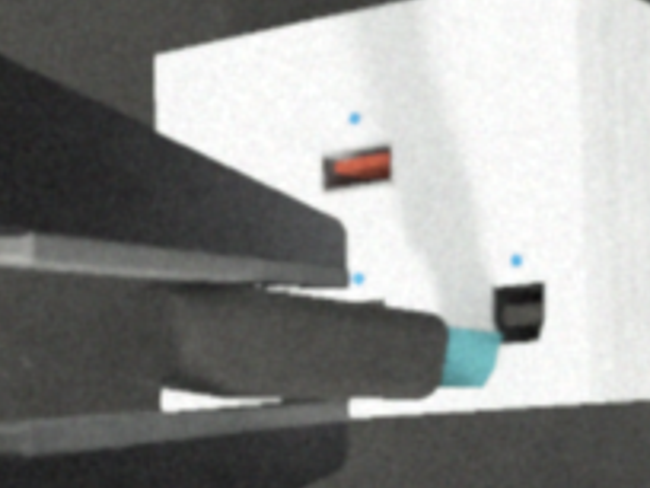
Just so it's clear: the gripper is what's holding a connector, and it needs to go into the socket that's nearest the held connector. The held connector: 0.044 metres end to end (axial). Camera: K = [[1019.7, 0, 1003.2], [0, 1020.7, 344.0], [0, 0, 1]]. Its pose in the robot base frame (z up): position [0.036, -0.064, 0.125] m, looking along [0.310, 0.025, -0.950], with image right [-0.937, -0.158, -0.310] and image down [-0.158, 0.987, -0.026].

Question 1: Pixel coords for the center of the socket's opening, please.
(519, 313)
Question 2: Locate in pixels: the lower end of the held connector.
(468, 357)
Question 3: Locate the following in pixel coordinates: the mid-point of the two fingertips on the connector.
(329, 344)
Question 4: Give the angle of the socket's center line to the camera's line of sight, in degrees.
43.6°
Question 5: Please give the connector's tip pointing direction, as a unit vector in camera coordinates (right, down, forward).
[0.11, 0.06, 0.99]
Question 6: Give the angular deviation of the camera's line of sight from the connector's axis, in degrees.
33.8°
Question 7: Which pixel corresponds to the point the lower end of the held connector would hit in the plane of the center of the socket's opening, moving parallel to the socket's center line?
(483, 358)
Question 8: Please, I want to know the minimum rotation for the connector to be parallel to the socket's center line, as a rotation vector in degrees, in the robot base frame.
[-4, 12, 0]
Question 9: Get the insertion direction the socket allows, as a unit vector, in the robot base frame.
[0.00, 0.00, -1.00]
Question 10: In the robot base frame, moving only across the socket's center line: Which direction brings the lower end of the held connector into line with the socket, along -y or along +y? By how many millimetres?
-y, 6.5 mm
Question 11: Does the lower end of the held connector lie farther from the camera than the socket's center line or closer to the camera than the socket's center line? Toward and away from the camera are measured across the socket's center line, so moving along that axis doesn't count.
Farther
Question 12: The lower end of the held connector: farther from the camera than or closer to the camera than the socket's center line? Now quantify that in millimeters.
Farther, 5.4 mm
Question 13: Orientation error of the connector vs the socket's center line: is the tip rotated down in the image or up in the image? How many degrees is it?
Down, 2.5°
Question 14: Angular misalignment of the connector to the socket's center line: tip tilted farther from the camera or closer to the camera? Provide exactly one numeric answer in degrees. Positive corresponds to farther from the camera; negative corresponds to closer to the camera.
11.9
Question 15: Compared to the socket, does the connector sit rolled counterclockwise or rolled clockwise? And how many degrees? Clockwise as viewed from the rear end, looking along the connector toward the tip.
Clockwise, 11.2°
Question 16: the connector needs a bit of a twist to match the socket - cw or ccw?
ccw
